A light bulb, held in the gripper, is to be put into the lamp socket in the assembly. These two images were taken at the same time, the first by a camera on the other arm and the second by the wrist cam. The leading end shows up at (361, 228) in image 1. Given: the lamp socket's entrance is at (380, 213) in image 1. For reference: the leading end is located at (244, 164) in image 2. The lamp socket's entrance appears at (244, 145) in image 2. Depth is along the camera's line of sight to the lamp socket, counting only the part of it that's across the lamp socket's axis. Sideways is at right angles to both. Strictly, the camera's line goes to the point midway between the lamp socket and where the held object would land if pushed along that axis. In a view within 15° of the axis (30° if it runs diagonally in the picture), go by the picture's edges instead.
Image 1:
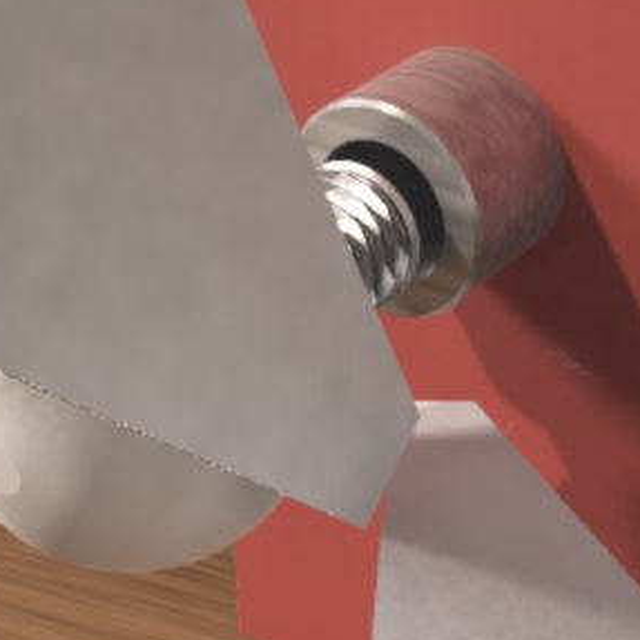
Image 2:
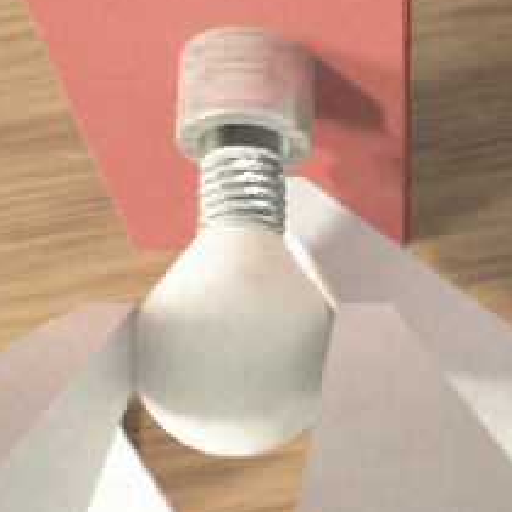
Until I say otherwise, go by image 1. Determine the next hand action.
It's lined up and straight, so slide it straight in.
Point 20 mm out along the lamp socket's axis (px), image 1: (222, 316)
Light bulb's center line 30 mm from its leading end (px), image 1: (107, 397)
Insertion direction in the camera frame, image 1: [0.56, -0.46, 0.69]
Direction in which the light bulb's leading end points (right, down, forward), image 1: [0.56, -0.47, 0.69]
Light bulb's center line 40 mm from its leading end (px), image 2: (232, 446)
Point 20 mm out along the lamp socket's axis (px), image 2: (238, 279)
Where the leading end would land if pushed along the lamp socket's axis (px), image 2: (245, 146)
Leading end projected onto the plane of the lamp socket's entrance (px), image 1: (381, 214)
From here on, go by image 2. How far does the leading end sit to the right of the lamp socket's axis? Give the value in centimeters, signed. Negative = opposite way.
0.02
